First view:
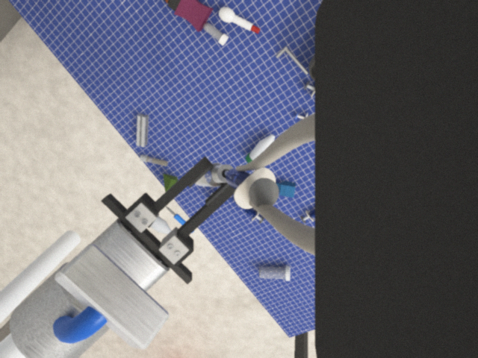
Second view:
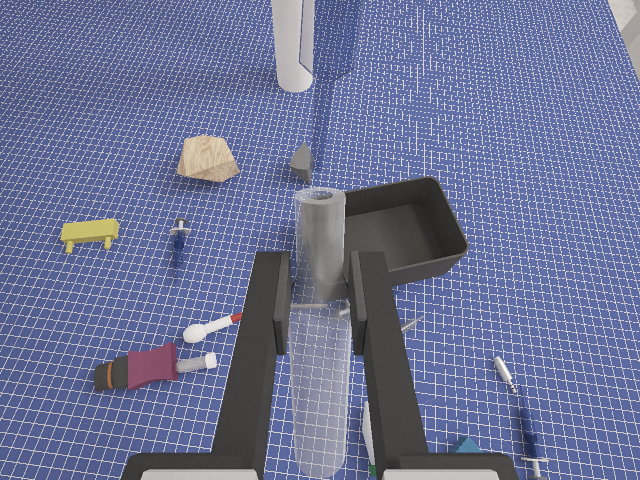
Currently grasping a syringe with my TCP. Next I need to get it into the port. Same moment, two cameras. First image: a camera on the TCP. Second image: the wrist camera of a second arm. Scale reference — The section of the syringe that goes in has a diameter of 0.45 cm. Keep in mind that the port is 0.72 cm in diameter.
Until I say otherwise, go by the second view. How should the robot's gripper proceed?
Swing the syringe's tail end 6° left and 6° away from the camera, pivoting on its tip. Then guide it straight in.
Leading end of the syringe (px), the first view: [227, 173]
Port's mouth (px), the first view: [226, 173]
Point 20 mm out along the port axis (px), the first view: [232, 172]
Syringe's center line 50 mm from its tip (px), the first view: [245, 183]
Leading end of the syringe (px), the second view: [316, 168]
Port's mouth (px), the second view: [320, 195]
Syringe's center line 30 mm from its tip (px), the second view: [329, 37]
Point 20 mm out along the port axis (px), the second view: [320, 118]
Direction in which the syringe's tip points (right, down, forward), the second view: [-0.10, 0.83, 0.55]
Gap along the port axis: 8 mm
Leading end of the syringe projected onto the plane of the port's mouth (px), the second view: [316, 196]
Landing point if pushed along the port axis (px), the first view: [224, 173]

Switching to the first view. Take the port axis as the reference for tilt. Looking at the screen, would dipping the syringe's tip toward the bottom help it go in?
Yes

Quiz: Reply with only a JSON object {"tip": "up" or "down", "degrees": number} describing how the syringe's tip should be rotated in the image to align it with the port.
{"tip": "down", "degrees": 9}
